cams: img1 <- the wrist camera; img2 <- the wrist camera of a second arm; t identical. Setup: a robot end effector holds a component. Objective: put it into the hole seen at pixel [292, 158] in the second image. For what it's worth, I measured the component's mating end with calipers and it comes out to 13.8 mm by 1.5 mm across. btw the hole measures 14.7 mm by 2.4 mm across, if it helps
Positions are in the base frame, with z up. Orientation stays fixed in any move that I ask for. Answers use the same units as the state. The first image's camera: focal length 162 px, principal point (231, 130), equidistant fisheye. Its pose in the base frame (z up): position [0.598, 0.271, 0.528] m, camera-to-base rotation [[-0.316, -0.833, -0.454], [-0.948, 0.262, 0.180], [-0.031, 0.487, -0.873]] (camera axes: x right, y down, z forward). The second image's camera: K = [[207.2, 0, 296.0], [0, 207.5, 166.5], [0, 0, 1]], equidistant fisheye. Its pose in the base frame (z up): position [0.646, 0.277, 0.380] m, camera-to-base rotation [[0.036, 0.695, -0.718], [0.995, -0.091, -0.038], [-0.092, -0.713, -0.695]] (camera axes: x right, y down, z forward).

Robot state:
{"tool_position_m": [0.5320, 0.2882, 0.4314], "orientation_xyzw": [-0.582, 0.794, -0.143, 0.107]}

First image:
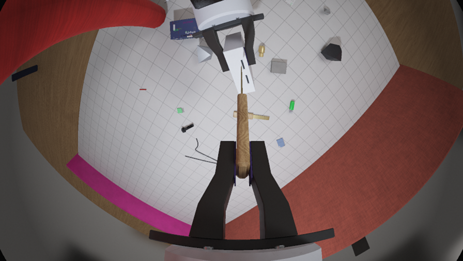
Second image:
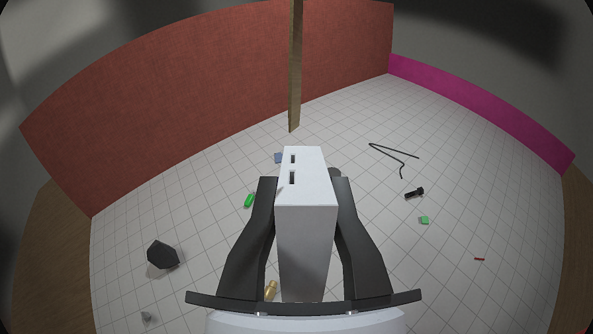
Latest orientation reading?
[-0.582, 0.794, -0.143, 0.107]
